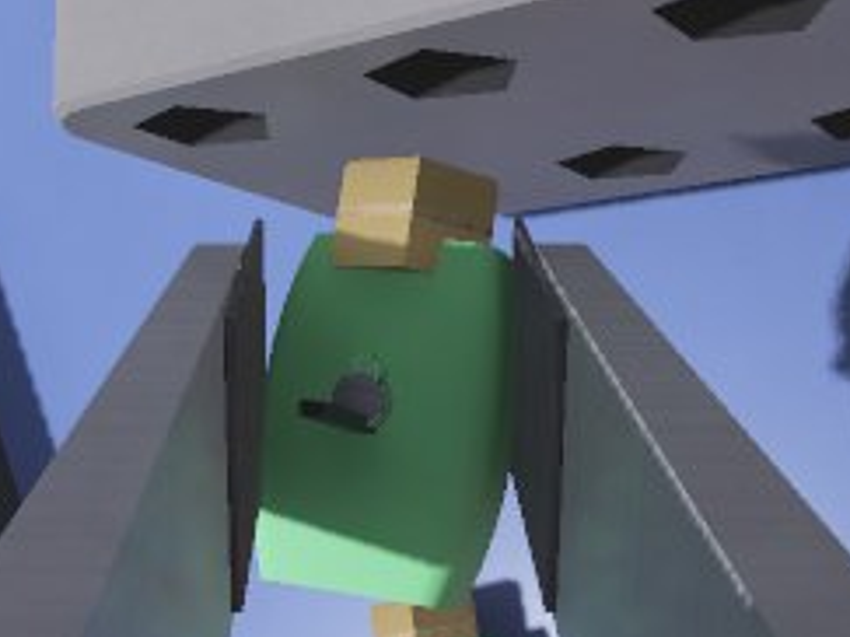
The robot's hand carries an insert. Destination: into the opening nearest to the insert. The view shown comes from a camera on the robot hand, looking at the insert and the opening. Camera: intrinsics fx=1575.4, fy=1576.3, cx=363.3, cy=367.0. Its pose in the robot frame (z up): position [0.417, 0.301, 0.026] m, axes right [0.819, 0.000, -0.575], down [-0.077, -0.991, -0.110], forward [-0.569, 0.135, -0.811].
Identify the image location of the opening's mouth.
[444, 75]
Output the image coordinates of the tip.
[424, 176]
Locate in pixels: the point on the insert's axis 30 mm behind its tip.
[370, 528]
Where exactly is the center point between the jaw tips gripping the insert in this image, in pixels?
[388, 340]
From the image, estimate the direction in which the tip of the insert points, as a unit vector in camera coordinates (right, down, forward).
[0.15, -0.98, 0.11]
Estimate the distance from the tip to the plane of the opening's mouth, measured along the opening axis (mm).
8.6 mm
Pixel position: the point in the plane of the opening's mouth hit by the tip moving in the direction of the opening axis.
[423, 77]
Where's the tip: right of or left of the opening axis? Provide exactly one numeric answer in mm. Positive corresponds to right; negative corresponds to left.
-1.8
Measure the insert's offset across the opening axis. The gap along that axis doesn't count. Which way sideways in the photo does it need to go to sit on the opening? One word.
right
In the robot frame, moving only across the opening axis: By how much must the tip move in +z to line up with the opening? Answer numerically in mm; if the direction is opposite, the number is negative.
-0.5
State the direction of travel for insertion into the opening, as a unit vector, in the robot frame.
[0.00, 1.00, 0.00]
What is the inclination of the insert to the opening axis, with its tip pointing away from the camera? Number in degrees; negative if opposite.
-1
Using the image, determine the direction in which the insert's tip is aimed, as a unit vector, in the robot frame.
[0.14, 0.99, -0.07]
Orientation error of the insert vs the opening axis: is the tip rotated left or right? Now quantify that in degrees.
right, 9°
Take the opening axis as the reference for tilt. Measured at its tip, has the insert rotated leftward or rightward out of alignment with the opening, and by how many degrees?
Rightward, 9°
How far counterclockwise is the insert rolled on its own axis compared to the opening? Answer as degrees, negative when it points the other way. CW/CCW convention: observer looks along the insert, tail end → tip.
-12
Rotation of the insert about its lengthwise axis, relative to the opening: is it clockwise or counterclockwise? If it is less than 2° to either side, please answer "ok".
clockwise
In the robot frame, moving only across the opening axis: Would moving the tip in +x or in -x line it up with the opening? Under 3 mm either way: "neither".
neither
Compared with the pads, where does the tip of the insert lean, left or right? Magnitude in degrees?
right, 9°
